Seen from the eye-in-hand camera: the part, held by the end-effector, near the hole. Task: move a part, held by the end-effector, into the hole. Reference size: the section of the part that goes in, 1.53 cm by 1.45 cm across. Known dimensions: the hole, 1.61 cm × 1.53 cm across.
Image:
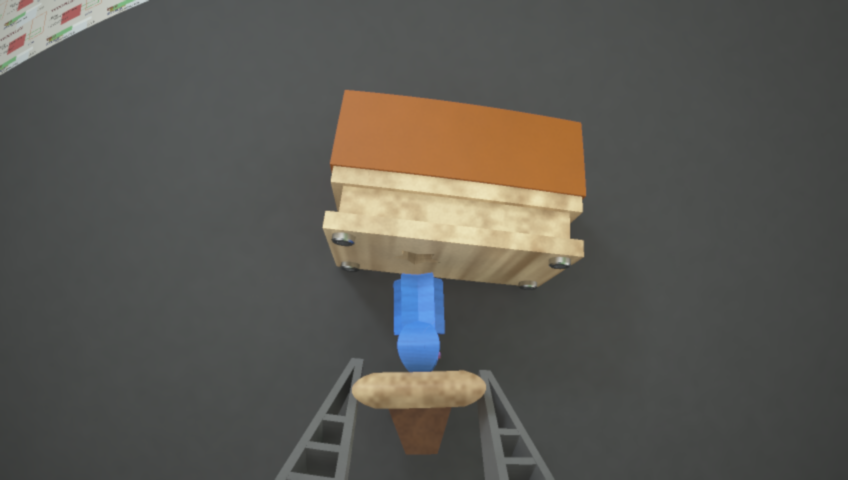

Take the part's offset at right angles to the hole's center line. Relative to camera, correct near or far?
Far
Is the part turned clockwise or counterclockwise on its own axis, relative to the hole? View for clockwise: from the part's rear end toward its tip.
Counterclockwise
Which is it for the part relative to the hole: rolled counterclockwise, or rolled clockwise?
Counterclockwise
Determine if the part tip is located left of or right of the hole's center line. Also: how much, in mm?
Right, 0.9 mm
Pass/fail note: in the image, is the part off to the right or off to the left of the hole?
Off to the right
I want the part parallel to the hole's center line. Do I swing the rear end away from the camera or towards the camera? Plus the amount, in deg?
Away, 2°
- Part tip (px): (417, 278)
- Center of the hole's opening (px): (416, 258)
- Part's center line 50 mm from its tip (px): (422, 444)
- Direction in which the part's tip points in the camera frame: [-0.02, -0.94, 0.35]
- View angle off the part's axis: 75°
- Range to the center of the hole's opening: 14.5 cm
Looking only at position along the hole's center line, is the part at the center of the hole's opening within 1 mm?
No
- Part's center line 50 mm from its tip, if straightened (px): (402, 443)
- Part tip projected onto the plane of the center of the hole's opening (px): (419, 256)
